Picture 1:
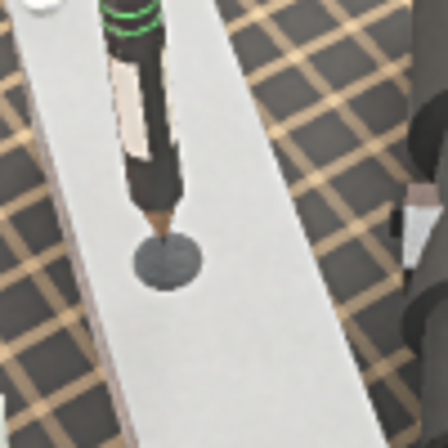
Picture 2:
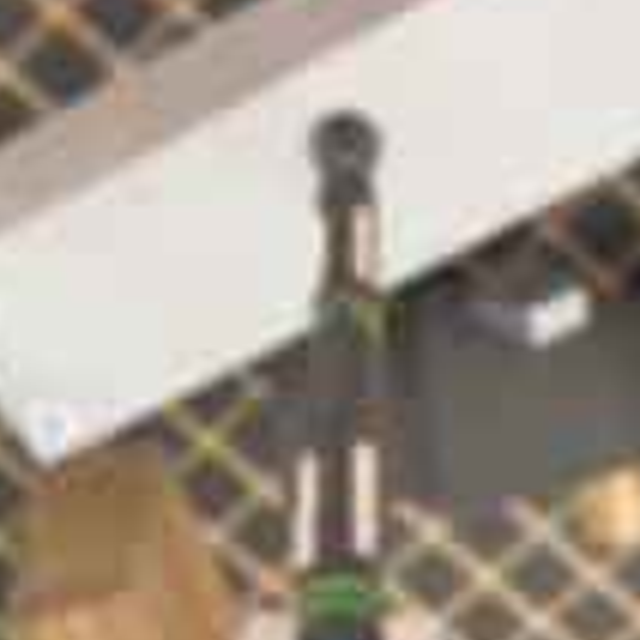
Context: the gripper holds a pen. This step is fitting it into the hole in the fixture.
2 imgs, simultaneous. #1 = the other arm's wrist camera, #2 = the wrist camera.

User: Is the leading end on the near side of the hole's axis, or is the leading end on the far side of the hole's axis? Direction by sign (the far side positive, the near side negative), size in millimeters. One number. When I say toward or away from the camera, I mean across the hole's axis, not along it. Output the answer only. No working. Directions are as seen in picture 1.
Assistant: 0
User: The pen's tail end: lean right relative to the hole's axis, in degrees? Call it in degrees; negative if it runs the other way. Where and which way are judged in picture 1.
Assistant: 0
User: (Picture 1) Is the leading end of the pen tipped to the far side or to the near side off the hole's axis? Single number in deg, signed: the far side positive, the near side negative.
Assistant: 0
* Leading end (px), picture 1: (163, 242)
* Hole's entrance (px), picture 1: (167, 260)
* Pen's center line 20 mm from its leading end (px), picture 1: (150, 152)
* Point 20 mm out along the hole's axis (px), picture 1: (155, 173)
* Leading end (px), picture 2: (346, 156)
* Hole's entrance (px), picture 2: (344, 146)
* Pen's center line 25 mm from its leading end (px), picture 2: (345, 239)
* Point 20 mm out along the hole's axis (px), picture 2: (343, 211)
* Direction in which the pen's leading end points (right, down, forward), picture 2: [0.00, -0.46, 0.89]
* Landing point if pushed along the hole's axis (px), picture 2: (346, 143)
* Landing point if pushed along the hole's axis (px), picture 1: (165, 258)
